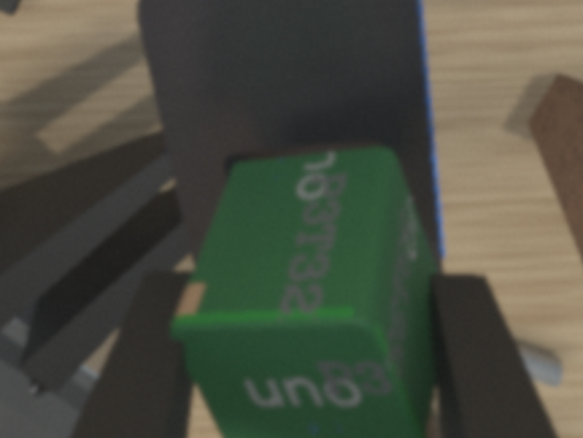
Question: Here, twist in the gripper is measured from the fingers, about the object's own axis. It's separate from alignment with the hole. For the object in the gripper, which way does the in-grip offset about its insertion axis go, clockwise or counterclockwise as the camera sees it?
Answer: counterclockwise
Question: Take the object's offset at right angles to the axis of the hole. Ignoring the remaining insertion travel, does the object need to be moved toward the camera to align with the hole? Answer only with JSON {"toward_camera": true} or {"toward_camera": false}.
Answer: {"toward_camera": false}
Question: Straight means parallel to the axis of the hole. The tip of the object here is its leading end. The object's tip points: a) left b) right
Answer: b
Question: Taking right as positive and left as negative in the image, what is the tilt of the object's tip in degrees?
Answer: 11°
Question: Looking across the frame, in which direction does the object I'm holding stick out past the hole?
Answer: To the right.
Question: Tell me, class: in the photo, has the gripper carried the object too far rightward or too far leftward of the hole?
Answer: It has carried it too far rightward.
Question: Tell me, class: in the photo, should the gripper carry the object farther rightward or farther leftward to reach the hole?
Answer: It should carry it farther leftward.
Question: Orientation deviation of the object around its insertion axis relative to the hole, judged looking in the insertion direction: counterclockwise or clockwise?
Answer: counterclockwise
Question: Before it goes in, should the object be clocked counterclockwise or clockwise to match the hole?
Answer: clockwise
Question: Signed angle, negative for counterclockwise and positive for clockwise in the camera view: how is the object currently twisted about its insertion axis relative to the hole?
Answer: -12°
